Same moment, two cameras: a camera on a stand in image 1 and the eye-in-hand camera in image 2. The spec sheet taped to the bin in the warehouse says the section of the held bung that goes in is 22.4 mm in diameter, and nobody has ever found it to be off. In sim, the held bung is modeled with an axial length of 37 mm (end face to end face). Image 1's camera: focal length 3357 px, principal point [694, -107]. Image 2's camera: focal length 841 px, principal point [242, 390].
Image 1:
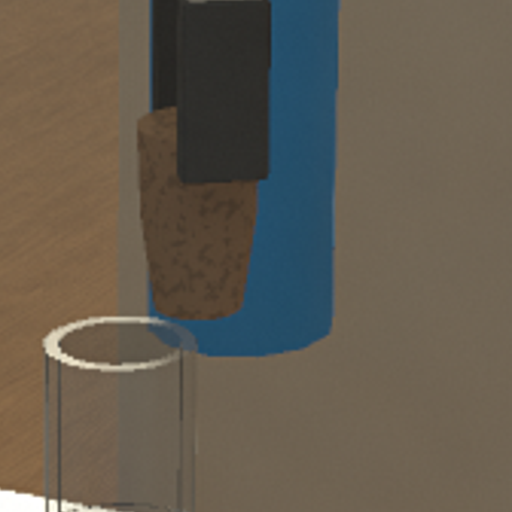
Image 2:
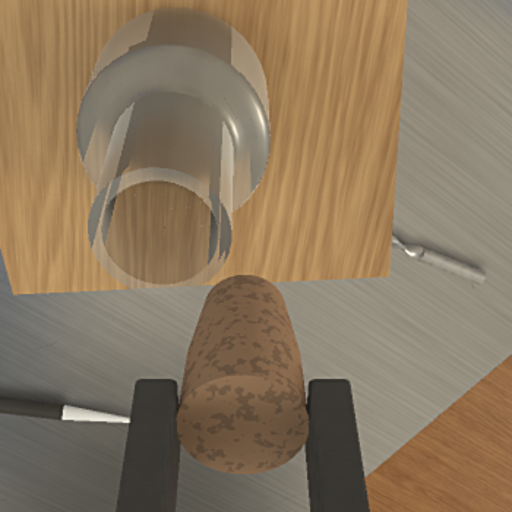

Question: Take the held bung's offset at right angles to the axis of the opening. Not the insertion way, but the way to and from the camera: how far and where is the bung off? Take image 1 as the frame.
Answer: 20 mm too far from the camera

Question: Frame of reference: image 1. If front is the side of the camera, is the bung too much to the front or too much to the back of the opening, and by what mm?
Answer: Too much to the back, 20 mm.

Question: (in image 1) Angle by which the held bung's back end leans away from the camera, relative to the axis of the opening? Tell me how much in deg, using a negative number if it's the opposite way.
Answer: -1

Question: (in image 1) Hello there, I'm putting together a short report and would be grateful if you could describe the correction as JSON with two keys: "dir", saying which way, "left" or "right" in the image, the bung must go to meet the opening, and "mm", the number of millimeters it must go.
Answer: {"dir": "left", "mm": 15}
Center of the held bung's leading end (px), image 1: [198, 304]
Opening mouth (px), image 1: [120, 342]
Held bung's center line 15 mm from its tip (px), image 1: [198, 232]
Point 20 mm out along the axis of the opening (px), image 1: [121, 242]
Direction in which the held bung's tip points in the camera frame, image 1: [-0.04, 0.97, 0.24]
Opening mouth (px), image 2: [159, 234]
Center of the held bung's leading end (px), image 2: [244, 309]
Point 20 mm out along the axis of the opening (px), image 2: [151, 290]
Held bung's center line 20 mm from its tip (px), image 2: [243, 367]
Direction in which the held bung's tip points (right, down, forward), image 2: [0.01, -0.64, 0.77]
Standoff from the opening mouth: 0 mm
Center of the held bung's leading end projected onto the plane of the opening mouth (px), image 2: [244, 308]
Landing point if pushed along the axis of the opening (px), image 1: [198, 306]
